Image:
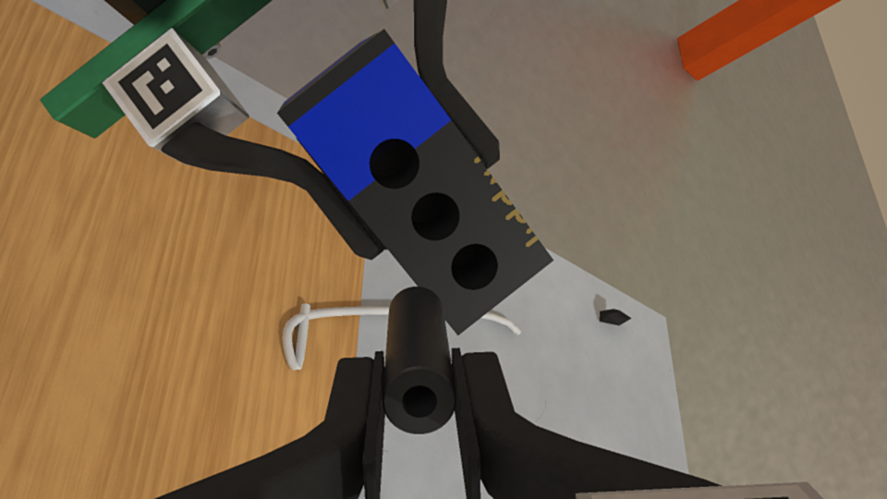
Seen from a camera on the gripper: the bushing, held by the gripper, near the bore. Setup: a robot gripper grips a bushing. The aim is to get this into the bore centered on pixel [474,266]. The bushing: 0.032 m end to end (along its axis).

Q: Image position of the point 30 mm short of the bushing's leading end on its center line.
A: [419, 395]
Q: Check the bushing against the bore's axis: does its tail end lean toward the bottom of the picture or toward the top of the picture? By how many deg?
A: down, 0.6°
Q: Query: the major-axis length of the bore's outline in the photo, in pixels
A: 48 px
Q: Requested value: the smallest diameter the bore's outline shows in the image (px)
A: 45 px
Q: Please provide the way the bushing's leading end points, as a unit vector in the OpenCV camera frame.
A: [-0.05, -0.24, 0.97]
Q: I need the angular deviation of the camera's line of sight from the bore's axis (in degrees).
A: 19.4°
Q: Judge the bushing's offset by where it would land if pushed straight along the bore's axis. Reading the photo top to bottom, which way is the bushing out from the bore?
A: Toward the bottom
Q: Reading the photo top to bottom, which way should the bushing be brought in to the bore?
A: Toward the top
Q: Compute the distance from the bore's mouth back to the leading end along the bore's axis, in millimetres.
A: 20.8 mm
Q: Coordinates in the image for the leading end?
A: [416, 312]
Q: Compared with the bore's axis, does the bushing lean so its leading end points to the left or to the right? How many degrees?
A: right, 7.7°
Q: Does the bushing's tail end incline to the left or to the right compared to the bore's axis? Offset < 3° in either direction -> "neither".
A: left
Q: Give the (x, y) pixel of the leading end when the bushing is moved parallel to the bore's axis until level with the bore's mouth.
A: [399, 277]
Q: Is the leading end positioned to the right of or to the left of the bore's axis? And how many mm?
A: left, 14.1 mm
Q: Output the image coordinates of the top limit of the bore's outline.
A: [474, 243]
